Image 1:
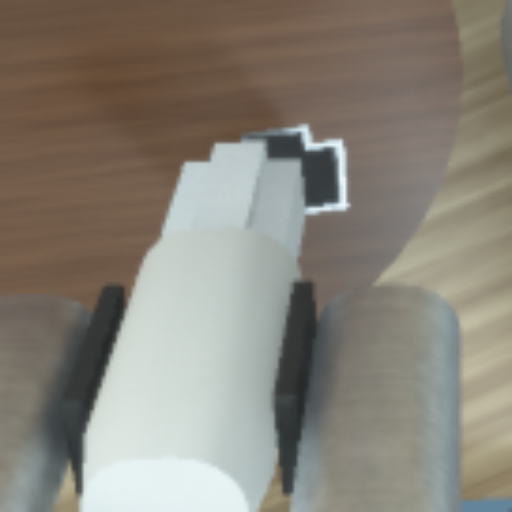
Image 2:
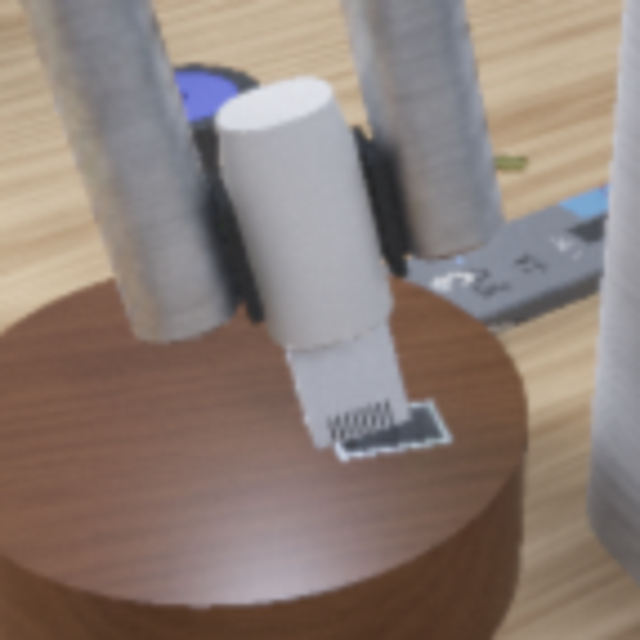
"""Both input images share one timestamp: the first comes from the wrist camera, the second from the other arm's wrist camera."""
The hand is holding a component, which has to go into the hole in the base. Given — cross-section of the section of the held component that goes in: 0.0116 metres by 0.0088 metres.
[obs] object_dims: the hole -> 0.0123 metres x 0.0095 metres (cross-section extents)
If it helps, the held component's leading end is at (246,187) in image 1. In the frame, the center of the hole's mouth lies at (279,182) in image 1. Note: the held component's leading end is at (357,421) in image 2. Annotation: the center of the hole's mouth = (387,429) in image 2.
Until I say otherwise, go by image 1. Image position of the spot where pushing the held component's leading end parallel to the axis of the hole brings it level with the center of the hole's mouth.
(245,179)
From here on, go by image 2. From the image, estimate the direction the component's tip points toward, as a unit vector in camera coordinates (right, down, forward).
[0.25, 0.83, 0.50]
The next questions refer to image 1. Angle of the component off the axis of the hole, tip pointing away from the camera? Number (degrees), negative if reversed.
+2.6
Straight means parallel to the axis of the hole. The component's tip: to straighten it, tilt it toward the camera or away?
Toward, by 2.6°.
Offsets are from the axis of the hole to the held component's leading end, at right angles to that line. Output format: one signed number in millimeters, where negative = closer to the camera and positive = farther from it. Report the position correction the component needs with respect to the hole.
0.8
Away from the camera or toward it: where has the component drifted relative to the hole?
Toward it
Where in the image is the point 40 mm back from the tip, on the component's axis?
(171,491)
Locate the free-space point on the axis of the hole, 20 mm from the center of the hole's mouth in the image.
(294,314)
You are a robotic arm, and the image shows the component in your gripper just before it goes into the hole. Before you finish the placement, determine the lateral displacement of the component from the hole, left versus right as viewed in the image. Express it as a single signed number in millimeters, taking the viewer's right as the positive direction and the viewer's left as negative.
-3.4 mm
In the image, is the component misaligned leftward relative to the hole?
Yes
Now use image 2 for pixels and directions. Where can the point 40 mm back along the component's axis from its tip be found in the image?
(278,123)
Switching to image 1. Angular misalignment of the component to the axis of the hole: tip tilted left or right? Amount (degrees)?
Right, 10.5 degrees
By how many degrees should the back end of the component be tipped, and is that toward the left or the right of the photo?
10.5°, toward the right.
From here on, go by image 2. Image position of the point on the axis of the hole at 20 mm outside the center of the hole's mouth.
(385,287)
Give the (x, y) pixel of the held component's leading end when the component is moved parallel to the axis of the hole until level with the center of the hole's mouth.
(357,429)
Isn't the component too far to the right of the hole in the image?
No
